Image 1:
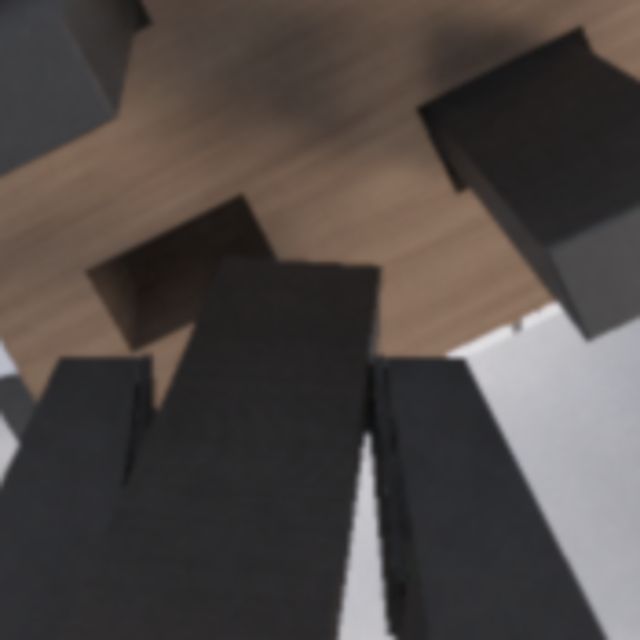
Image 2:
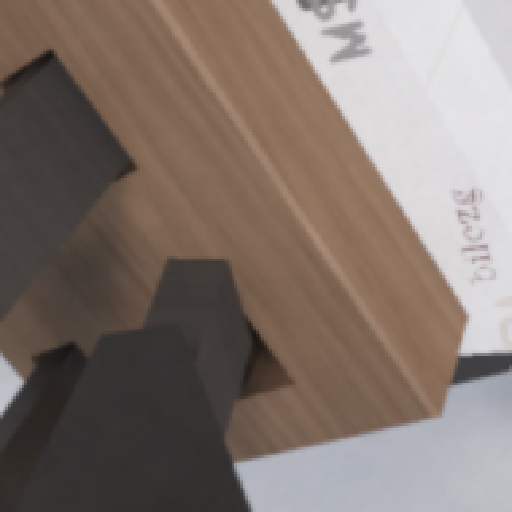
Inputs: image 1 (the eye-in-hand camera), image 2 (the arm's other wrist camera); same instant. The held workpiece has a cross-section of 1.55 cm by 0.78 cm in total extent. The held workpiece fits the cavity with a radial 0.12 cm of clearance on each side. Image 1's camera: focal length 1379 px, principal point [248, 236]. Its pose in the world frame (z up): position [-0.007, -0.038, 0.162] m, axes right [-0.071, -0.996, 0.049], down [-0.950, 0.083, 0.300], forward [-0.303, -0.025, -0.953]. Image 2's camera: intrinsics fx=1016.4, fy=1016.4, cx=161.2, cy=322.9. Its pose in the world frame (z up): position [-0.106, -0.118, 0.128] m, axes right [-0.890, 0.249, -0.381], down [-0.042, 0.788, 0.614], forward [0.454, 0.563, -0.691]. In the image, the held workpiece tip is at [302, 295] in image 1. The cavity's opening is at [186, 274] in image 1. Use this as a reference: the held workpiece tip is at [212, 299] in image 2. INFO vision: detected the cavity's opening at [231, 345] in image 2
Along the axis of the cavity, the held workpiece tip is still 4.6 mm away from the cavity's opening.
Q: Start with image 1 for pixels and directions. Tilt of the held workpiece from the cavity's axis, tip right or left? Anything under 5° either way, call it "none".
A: right
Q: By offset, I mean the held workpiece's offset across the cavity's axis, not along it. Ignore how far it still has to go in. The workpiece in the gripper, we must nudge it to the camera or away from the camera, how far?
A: To the camera, 2.2 mm.
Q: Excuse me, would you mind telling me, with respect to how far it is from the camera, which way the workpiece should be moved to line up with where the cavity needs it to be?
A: Nearer the camera
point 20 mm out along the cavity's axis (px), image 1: [188, 348]
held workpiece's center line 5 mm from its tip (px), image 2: [202, 330]
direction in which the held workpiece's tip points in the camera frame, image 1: [0.14, -0.37, 0.92]
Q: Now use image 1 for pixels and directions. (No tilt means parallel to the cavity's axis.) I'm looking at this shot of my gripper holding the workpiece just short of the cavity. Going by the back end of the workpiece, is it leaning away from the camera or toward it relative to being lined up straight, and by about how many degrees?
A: Away from the camera, 3°
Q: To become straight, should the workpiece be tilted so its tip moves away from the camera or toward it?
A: It should be tilted so its tip moves away from the camera.
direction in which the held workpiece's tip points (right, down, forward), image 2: [0.27, -0.76, 0.59]
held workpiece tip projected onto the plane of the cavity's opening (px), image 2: [224, 278]
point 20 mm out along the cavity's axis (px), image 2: [176, 447]
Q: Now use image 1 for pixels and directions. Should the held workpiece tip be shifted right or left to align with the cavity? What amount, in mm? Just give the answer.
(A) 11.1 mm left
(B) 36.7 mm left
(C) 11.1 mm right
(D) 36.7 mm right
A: A
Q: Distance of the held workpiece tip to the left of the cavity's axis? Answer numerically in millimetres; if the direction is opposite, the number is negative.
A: -11.1
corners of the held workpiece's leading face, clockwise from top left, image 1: [223, 255], [382, 263], [379, 336], [224, 326]
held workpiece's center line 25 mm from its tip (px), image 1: [268, 419]
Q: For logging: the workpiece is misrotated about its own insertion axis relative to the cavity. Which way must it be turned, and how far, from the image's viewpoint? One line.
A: counterclockwise 27 degrees
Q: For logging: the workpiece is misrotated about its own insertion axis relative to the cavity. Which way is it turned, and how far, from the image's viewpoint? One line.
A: clockwise 27 degrees
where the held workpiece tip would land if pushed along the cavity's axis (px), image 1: [298, 280]
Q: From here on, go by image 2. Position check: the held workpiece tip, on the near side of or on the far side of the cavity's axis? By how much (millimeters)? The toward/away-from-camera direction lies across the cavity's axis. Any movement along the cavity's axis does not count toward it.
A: 10.1 mm to the near side
